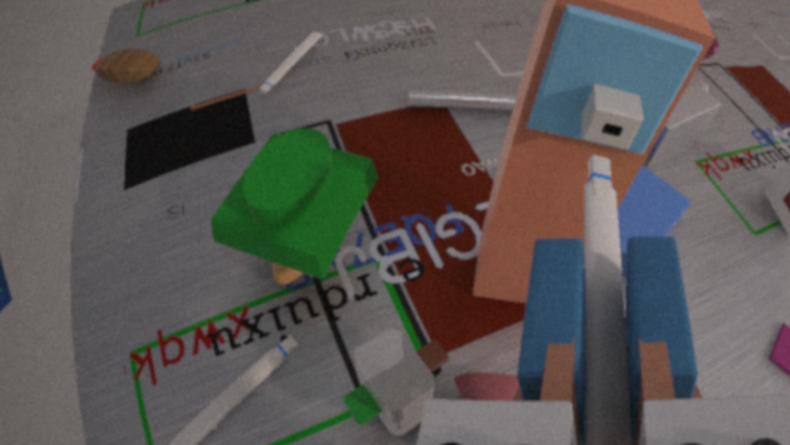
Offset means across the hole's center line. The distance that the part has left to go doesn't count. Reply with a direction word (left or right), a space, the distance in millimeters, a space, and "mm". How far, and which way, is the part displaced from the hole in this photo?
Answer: left 3.4 mm
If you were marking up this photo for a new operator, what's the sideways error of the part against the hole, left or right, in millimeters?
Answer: Left, 3.4 mm
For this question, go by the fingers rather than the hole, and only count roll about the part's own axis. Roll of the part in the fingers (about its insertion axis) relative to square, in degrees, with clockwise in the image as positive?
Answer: 23.0°
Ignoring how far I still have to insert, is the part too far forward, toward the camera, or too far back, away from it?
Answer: It's too far back.
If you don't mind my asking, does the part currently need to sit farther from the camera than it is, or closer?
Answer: closer
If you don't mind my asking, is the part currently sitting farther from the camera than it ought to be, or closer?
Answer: farther
